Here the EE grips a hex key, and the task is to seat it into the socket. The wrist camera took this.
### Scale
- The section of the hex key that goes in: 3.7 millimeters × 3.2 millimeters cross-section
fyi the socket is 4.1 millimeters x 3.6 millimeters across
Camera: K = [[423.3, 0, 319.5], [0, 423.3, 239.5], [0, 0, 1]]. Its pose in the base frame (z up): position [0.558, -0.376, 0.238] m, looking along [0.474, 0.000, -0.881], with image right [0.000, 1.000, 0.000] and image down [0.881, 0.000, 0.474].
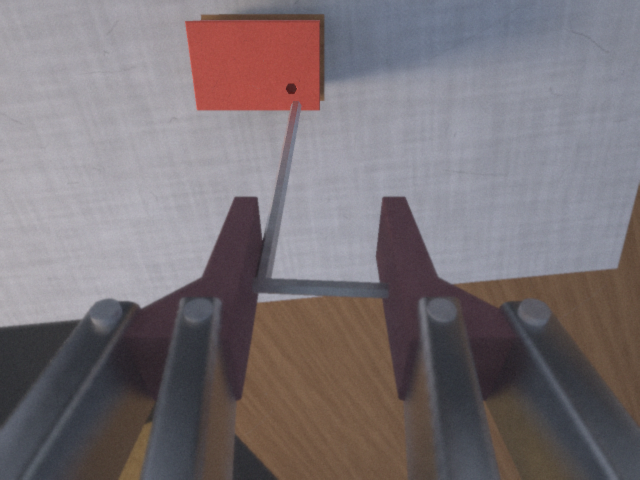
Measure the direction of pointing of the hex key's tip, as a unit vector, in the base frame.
[-0.31, 0.06, -0.95]
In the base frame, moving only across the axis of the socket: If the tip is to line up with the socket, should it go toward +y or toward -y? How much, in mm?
2.1 mm -y
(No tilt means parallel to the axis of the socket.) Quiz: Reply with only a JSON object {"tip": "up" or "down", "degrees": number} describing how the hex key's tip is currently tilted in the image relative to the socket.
{"tip": "up", "degrees": 18.2}
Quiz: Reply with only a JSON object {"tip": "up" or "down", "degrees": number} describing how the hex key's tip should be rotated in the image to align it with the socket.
{"tip": "down", "degrees": 18.2}
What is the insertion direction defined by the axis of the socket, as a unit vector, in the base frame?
[0.00, 0.00, -1.00]
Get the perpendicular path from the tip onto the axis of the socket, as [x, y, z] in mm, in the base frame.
[-4.0, -2.1, 0.0]
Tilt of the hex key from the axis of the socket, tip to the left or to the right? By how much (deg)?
3.3° right
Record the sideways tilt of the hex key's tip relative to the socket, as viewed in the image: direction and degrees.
Right, 3.3°
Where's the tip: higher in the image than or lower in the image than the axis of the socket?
Lower
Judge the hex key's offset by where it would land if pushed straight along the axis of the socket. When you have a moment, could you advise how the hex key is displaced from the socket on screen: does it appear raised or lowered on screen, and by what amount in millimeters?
Lowered, 4.0 mm
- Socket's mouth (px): (291, 88)
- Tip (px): (296, 104)
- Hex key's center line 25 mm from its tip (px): (288, 146)
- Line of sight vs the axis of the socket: 9.3°
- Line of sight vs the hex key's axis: 29.5°
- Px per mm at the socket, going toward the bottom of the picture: 2.9
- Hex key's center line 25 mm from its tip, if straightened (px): (292, 121)
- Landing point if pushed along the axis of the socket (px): (297, 100)
